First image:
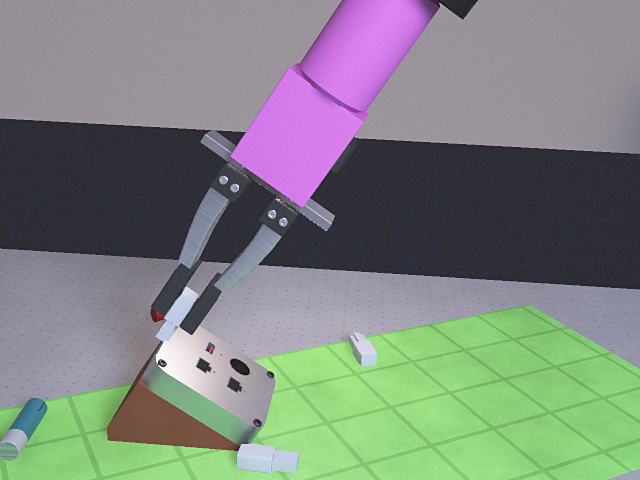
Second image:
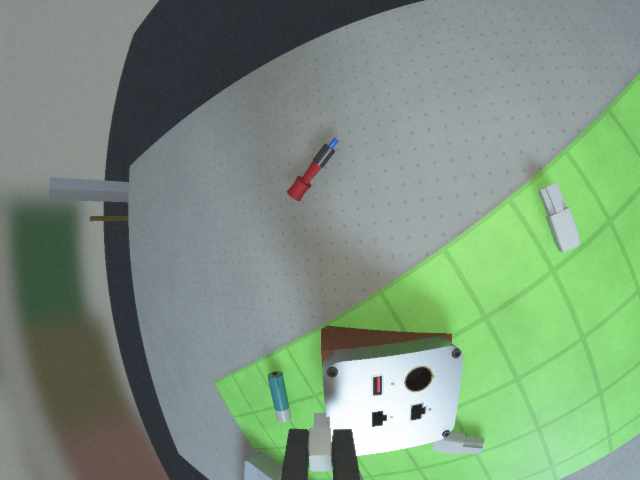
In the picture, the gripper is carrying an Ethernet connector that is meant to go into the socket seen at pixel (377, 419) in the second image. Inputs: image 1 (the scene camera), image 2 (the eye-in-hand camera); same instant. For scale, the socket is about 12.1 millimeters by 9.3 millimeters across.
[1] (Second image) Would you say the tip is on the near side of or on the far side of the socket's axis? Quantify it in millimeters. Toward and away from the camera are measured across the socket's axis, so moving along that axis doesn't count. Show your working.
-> The second image: tip at (320, 420), socket at (377, 419)
The first image: tip at (161, 335), socket at (202, 365)
Let g be the gap along the axis, d the offset away from the second image's camera, and s the offset to the right in the second image
s ≈ -32.3 mm
In the second image it looks -8.5 mm out along the axis: 0.64 g + 0.76 d + 0.12 s = -8.5
In the first image it looks 0.2 mm out along the axis: 0.86 g - 0.5 d + 0.1 s = 0.2
Solving: g = 0.3 mm, d = -6.3 mm
Answer: 6.3 mm to the near side
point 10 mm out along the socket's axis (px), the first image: (210, 354)
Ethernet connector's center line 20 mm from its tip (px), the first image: (177, 313)
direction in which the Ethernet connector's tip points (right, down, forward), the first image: [-0.56, 0.76, 0.32]
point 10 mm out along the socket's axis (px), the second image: (380, 429)
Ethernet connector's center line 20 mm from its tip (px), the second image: (320, 442)
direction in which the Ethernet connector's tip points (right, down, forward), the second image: [0.00, 0.00, 1.00]
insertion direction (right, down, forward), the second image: [0.00, 0.00, 1.00]
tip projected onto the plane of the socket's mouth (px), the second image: (320, 419)
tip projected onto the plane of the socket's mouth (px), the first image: (161, 335)
